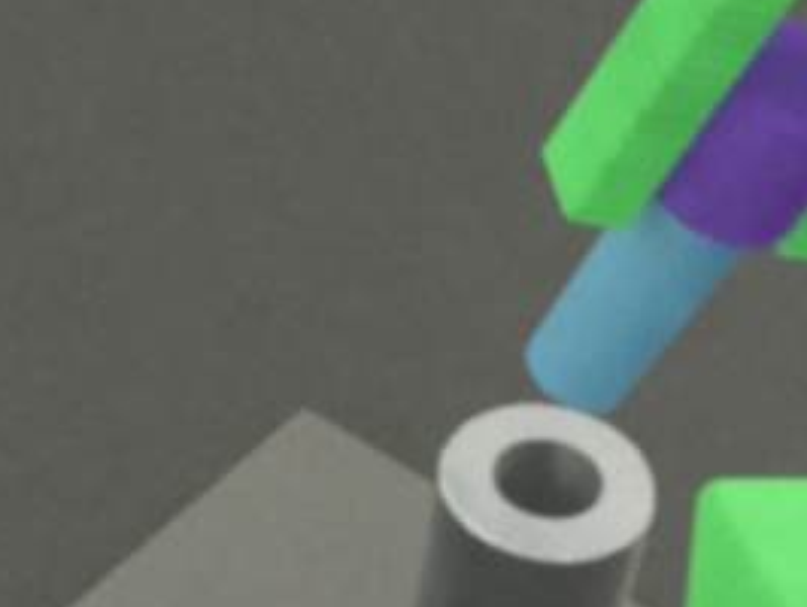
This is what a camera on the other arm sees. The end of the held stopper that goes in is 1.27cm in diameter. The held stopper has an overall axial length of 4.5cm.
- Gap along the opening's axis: 16.8 mm

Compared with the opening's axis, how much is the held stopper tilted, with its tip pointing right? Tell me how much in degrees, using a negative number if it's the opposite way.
-18
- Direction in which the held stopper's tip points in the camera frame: [-0.36, 0.58, 0.73]
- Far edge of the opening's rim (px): [556, 440]
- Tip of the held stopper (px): [574, 371]
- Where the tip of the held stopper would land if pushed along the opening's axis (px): [548, 479]
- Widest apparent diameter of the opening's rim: 115 px
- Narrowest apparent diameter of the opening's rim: 79 px
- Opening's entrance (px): [547, 478]
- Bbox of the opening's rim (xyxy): [491, 438, 604, 519]
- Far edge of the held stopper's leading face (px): [581, 338]
